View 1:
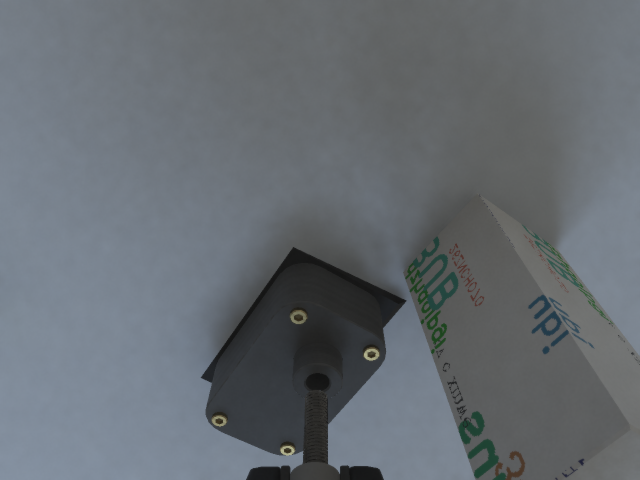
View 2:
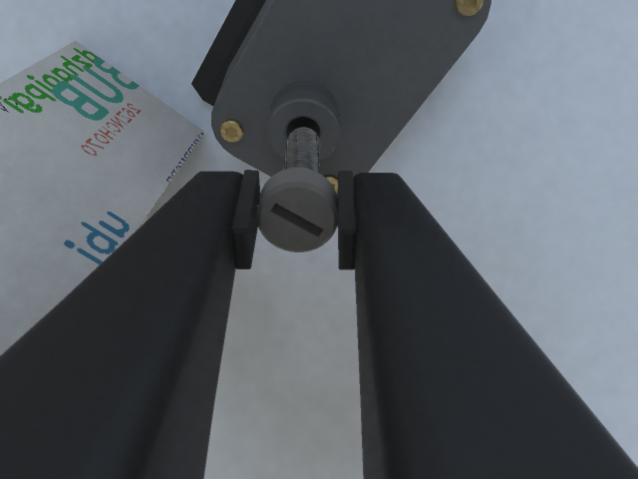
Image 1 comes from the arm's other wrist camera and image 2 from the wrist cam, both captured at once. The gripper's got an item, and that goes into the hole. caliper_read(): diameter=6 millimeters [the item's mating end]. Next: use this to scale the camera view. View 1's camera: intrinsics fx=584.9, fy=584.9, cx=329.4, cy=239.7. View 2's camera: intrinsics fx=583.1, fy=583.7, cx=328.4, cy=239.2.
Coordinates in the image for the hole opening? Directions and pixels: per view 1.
(317, 383)
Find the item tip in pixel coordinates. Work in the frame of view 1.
(316, 397)
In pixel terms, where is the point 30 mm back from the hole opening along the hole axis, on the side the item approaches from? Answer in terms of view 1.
(316, 479)
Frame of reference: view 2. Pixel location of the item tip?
(303, 142)
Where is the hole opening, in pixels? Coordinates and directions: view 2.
(303, 133)
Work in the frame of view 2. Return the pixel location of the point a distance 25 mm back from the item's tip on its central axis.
(298, 209)
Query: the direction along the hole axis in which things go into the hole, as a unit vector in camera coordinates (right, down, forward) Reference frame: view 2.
[0.00, -0.60, 0.80]
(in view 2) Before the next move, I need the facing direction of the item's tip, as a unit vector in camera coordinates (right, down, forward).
[0.00, -0.53, 0.85]
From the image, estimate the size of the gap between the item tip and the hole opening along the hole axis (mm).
4 mm
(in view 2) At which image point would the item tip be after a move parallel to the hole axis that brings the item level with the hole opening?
(304, 131)
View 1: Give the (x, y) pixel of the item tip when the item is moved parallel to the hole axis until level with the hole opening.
(316, 384)
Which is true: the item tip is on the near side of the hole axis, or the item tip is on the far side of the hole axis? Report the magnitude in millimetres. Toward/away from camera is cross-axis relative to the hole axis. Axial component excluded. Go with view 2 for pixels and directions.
Near side, 1 mm
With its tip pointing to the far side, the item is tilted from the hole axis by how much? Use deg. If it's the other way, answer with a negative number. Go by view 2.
5
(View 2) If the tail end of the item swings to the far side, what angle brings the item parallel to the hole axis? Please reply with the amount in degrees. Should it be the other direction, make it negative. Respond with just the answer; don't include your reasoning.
5
